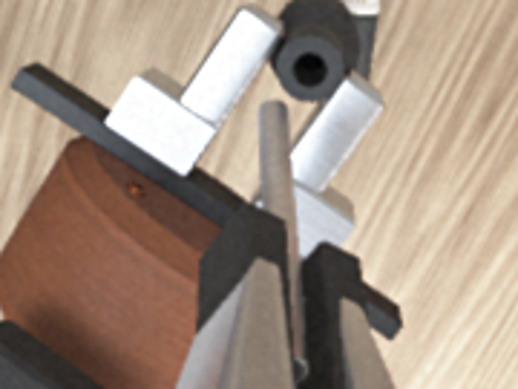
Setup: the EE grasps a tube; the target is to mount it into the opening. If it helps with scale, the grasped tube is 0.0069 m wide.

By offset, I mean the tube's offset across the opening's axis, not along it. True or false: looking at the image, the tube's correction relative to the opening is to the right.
True
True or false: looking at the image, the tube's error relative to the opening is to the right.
False
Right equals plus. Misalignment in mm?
-7.8 mm
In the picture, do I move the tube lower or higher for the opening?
Move it higher in the picture.
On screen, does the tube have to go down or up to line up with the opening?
Up
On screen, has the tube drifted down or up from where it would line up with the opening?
Down
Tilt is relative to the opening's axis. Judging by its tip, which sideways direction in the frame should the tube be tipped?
Right
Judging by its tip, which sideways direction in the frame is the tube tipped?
Left
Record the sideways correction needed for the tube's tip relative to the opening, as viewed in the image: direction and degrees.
Right, 5°
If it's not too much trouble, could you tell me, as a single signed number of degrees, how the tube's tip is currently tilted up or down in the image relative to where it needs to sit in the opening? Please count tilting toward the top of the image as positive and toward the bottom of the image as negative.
+22°
